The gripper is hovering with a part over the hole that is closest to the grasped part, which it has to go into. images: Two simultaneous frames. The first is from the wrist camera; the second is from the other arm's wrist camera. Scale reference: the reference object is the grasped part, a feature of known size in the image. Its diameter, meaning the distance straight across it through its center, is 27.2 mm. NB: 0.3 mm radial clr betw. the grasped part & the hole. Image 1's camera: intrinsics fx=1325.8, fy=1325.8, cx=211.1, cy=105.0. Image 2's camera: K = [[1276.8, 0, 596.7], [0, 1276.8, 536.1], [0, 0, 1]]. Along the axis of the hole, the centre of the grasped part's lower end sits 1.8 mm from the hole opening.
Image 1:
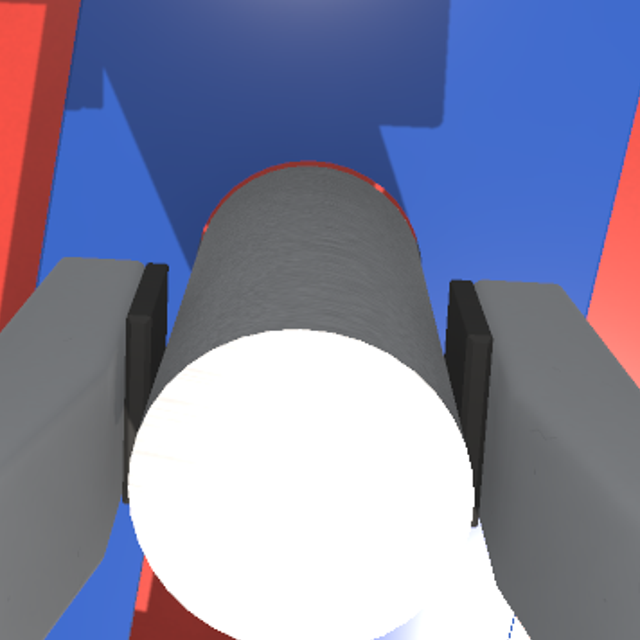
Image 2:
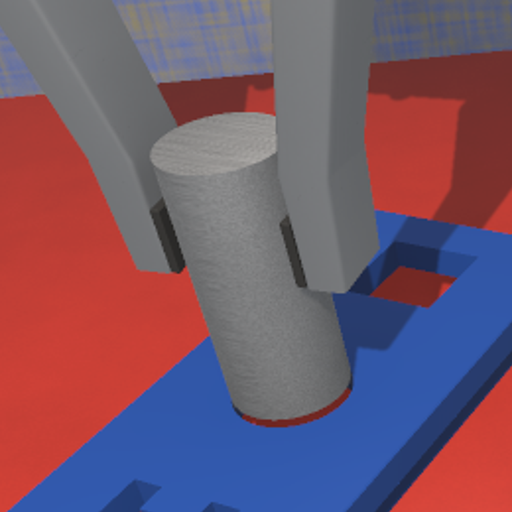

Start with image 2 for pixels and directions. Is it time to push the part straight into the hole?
Yes. It's lined up and straight, so guide it straight in.
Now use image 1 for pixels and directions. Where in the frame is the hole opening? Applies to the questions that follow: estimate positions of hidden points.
(308, 271)
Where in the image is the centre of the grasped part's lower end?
(308, 275)
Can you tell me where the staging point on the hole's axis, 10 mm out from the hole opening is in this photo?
(308, 296)
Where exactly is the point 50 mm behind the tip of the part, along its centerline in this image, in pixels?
(300, 451)
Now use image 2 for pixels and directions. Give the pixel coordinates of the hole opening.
(292, 389)
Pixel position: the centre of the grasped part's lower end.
(291, 383)
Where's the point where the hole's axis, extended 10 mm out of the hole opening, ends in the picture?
(282, 353)
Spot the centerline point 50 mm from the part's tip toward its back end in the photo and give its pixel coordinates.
(231, 179)
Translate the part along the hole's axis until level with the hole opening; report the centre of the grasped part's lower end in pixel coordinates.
(293, 389)
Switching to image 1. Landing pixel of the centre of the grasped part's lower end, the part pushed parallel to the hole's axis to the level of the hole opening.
(308, 270)
